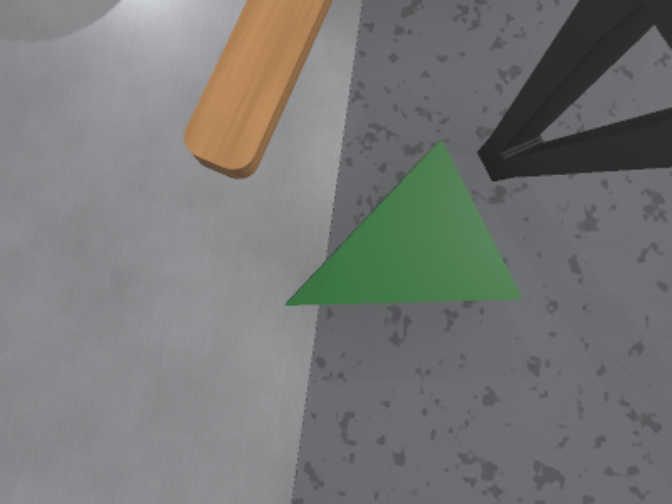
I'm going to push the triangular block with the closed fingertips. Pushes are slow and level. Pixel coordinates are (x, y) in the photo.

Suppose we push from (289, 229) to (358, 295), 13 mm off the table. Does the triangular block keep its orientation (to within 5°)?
No
